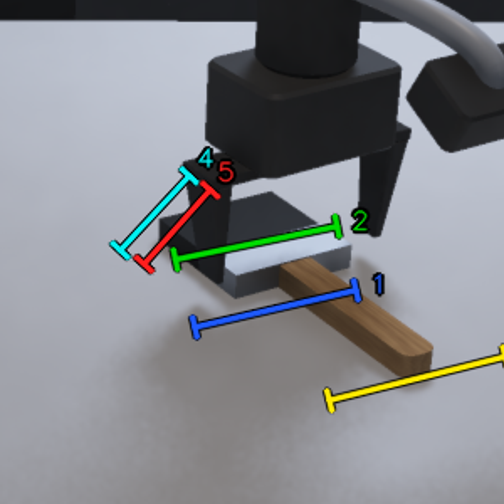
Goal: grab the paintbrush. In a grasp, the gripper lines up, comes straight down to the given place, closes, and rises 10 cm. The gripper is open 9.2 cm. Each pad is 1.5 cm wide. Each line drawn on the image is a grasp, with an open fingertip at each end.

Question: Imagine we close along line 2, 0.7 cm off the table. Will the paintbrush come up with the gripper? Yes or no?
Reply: Yes
